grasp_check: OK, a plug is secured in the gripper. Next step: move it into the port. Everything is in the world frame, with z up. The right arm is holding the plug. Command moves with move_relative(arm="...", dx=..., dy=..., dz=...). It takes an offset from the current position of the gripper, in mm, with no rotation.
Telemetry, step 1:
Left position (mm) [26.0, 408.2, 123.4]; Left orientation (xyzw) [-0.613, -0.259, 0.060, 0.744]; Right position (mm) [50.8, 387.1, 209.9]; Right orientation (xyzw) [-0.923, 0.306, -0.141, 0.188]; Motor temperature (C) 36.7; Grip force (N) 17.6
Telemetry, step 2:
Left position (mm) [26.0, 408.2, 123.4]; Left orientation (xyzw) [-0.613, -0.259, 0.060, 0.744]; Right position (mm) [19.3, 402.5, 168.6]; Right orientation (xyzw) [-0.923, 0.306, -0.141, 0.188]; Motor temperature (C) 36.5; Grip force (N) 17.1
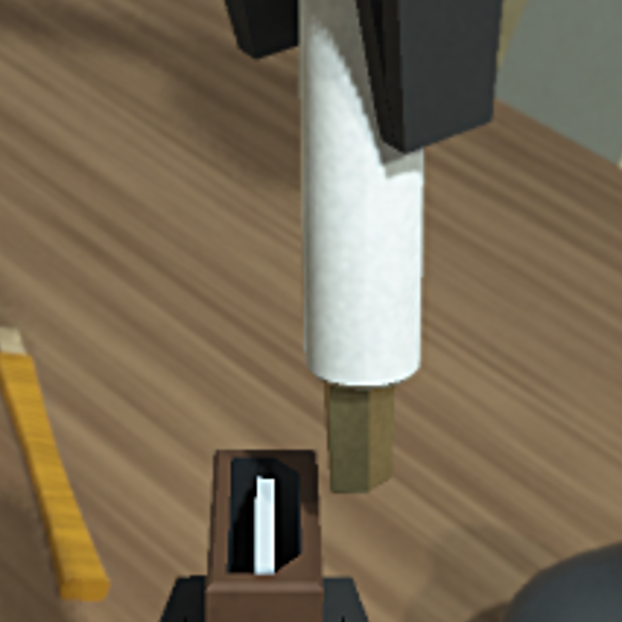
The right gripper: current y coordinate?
402.5 mm

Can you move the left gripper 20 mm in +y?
move_relative(arm="left", dx=0.0, dy=20.0, dz=0.0)

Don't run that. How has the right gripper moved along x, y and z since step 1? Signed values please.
[-31.5, 15.4, -41.3]
